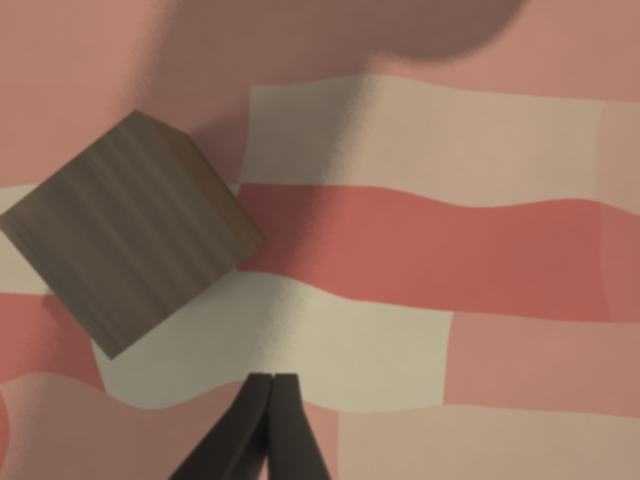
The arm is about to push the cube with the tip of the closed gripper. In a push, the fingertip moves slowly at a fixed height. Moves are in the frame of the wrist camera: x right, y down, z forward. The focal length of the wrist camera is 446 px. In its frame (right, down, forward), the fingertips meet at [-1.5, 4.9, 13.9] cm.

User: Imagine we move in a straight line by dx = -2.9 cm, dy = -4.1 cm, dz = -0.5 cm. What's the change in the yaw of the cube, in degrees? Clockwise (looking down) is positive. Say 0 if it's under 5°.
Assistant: 0
